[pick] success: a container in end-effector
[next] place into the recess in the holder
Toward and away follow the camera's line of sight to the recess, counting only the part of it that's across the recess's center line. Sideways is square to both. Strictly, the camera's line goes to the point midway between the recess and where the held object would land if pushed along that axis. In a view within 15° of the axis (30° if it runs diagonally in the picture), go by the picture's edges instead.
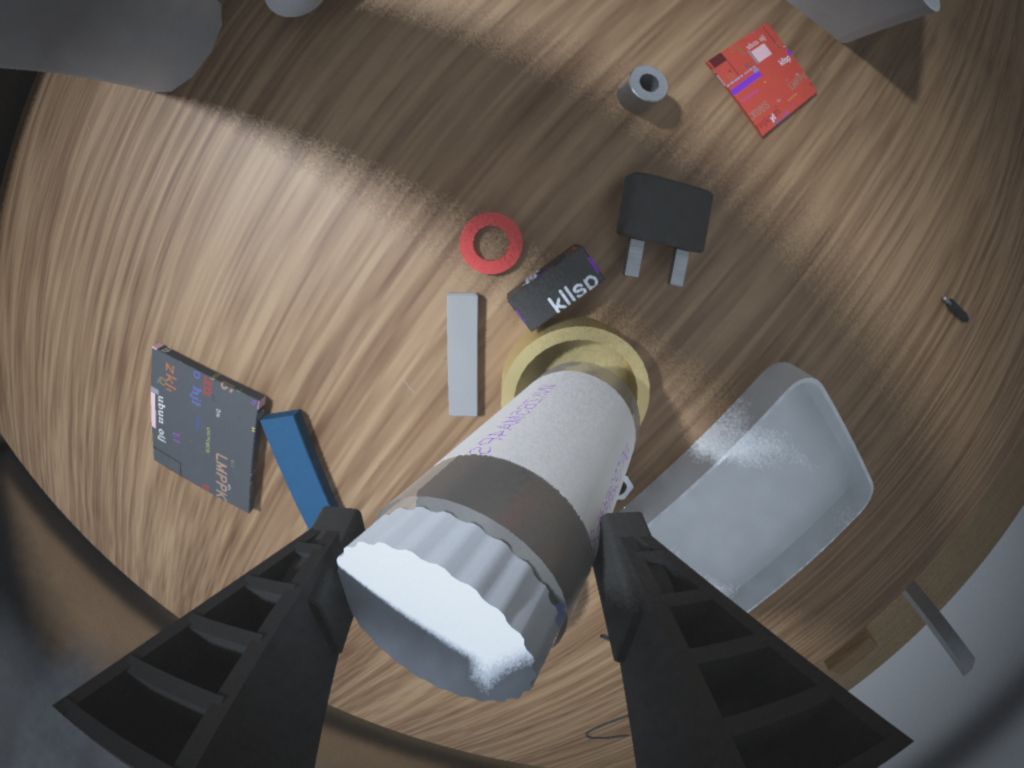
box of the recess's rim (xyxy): [514, 340, 637, 454]
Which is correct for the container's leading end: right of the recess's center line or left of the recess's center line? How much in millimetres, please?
left, 0.3 mm
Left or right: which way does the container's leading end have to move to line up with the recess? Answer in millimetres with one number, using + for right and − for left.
+0.3
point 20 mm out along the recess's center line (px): x=585, y=420
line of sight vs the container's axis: 27°
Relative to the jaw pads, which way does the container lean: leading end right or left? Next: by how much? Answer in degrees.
right, 24°
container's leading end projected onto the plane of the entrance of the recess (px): x=576, y=401
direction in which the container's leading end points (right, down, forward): [0.40, -0.30, 0.87]
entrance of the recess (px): x=577, y=400
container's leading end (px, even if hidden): x=582, y=416
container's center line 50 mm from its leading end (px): x=542, y=476
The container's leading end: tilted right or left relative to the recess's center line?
right
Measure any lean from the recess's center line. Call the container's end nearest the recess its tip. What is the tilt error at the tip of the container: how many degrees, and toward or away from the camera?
12° away from the camera
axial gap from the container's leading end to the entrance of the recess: 15.6 mm
